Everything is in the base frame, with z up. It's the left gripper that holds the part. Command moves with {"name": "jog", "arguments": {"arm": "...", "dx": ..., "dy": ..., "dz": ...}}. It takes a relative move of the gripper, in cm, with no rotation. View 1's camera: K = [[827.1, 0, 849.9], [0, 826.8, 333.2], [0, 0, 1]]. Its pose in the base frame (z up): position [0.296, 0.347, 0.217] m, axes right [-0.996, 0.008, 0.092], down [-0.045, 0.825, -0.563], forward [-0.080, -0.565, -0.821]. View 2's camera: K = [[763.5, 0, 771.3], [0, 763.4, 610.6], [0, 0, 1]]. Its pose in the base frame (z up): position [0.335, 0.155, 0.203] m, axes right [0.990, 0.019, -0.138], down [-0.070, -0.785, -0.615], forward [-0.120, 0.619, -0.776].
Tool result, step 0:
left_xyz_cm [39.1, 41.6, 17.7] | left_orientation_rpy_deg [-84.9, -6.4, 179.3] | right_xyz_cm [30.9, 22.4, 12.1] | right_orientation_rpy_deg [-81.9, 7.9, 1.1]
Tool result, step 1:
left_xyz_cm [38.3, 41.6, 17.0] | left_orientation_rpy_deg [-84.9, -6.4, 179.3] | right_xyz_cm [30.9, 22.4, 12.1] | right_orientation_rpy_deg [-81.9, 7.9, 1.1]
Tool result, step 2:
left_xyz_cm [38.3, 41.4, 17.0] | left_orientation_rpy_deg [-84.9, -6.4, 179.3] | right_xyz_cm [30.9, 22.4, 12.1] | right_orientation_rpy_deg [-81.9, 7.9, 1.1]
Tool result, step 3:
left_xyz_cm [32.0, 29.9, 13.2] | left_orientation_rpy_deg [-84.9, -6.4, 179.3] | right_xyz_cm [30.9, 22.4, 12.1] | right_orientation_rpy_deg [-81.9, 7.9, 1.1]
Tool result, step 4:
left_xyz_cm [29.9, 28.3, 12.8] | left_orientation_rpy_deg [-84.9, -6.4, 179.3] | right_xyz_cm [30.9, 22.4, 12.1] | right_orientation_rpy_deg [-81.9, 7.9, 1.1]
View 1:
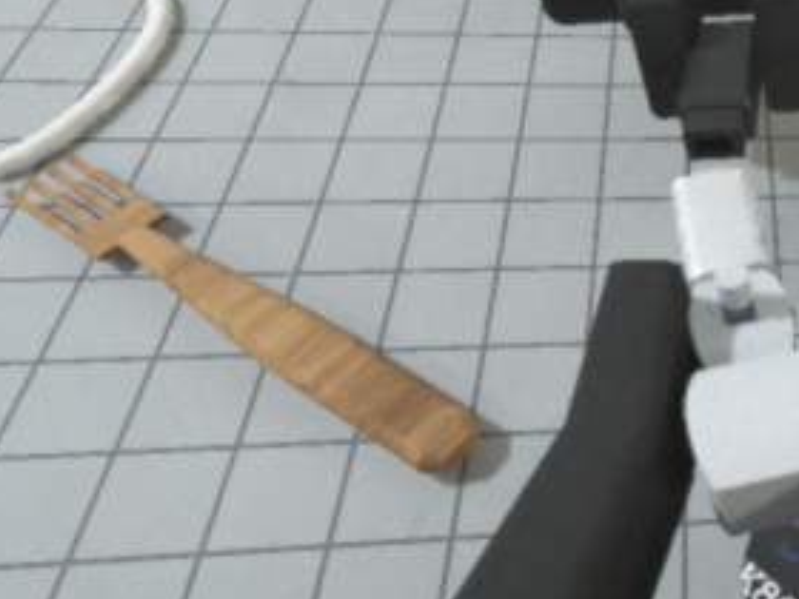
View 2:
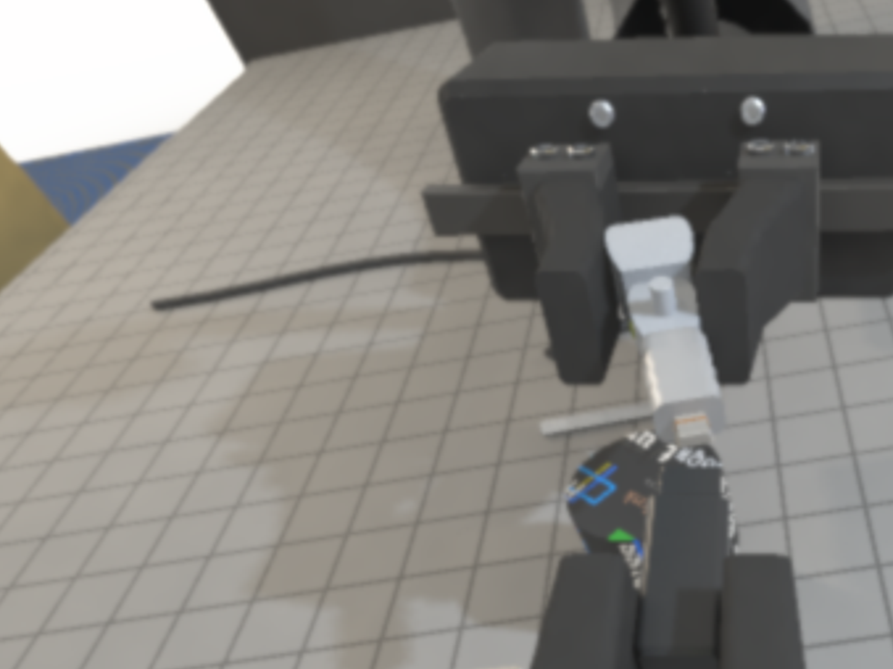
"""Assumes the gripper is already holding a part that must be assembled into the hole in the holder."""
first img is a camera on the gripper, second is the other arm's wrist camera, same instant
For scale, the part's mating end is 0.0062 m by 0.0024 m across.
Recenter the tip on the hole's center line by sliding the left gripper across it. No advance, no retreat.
{"name": "jog", "arguments": {"arm": "left", "dx": 0.0, "dy": 0.0, "dz": 0.0}}

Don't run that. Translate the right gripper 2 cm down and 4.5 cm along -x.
{"name": "jog", "arguments": {"arm": "right", "dx": -4.5, "dy": 0.0, "dz": -2.0}}
